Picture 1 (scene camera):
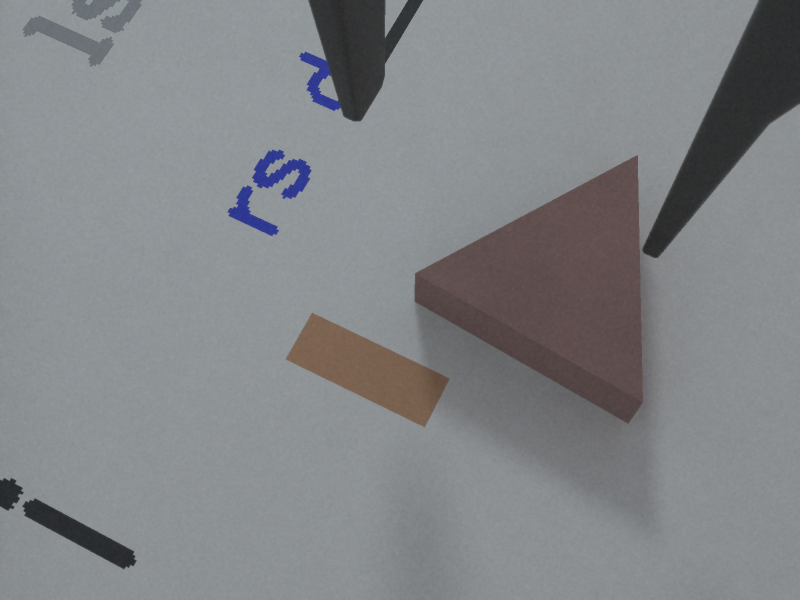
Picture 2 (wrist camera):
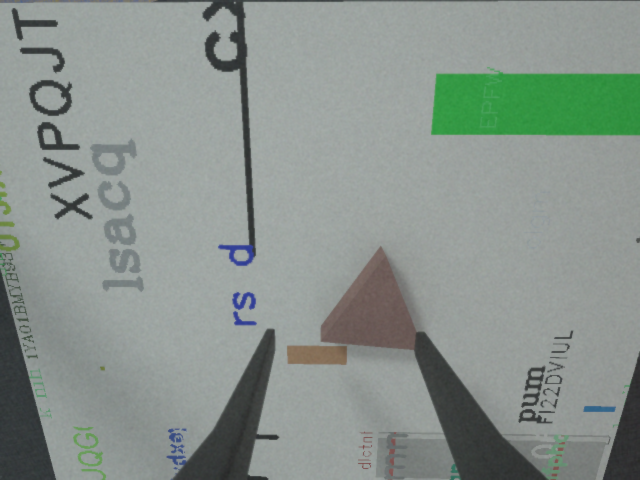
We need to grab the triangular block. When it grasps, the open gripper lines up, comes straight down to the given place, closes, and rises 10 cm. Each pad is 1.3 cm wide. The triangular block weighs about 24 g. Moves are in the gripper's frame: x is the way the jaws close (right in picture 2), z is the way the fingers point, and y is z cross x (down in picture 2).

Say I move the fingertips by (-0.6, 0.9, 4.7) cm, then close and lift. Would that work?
No.

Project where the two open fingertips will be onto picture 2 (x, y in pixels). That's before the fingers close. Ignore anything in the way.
(277, 308) and (385, 310)
